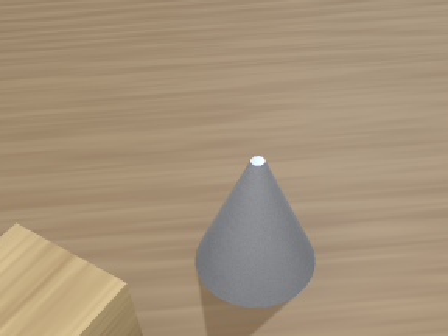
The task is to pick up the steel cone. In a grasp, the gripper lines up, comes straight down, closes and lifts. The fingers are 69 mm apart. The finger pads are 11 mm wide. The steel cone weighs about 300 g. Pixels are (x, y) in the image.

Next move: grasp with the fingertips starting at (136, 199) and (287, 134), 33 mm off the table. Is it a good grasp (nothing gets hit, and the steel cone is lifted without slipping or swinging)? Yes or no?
No
